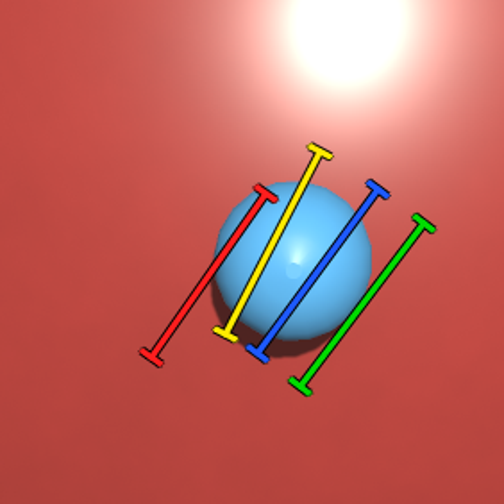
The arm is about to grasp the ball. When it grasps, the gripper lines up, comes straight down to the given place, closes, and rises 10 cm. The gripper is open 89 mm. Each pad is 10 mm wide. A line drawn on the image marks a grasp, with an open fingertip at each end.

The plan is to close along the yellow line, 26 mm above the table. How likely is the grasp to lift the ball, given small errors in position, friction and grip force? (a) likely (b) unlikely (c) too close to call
a
